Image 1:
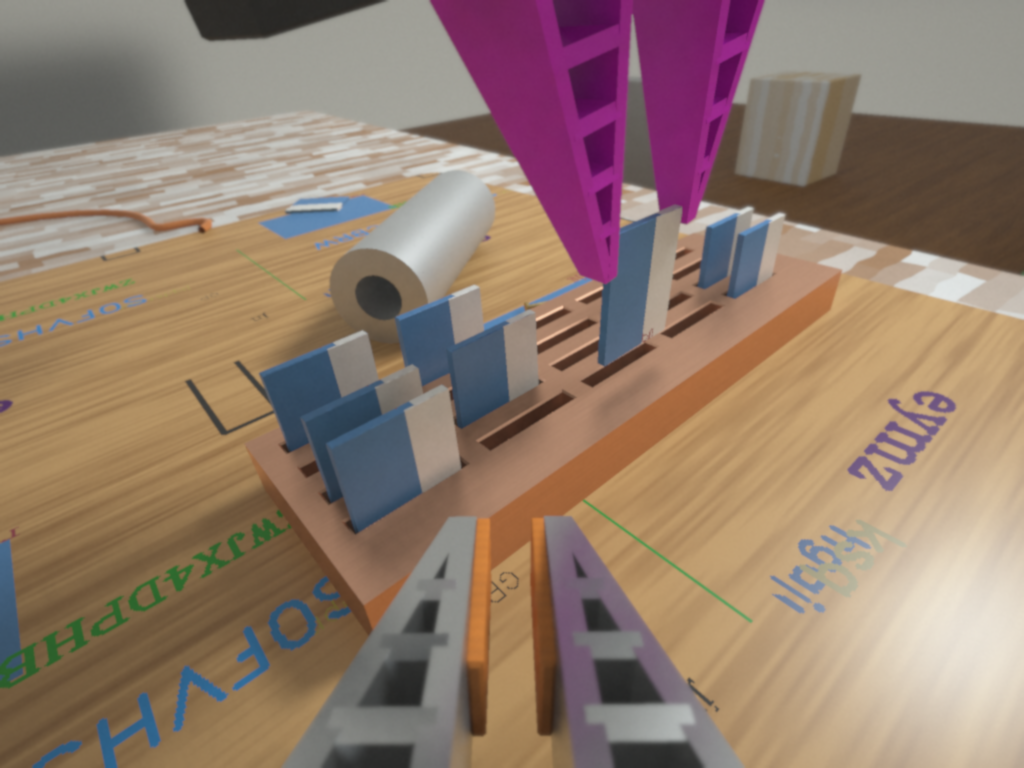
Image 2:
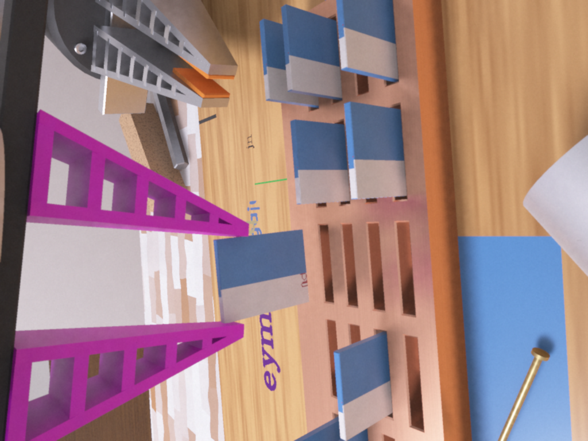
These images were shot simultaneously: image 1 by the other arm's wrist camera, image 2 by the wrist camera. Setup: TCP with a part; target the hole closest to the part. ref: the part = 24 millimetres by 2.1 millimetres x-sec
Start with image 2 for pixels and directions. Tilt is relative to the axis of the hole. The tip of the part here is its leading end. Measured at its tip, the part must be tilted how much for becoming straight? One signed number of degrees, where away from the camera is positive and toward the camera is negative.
+2°
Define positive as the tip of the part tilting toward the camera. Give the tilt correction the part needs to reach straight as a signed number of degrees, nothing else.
-2
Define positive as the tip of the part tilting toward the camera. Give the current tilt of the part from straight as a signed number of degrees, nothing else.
2
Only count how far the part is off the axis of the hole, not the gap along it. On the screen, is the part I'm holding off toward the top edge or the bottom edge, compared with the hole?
top
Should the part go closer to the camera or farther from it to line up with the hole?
Closer
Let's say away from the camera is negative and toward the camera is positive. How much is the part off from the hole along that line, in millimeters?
-3.5 mm
